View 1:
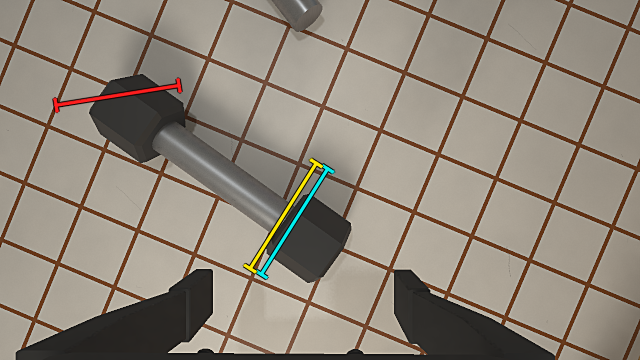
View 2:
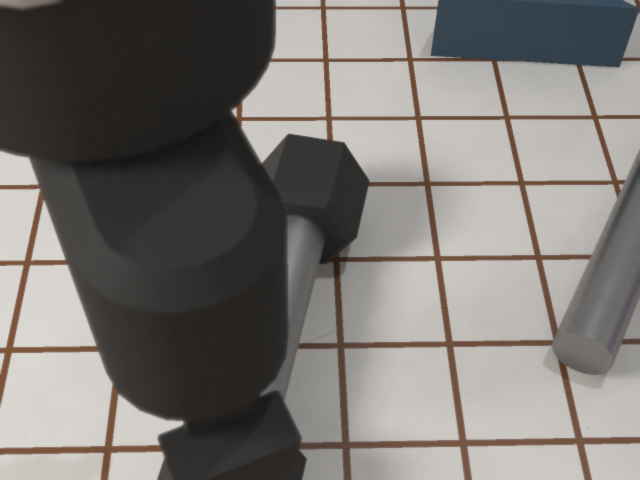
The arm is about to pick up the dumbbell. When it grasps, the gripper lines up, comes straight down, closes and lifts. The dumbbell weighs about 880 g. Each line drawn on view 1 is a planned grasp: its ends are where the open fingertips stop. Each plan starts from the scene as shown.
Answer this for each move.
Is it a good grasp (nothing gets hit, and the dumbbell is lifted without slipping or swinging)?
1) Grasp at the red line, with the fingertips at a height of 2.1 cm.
No.
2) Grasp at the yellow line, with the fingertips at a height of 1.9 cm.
No.
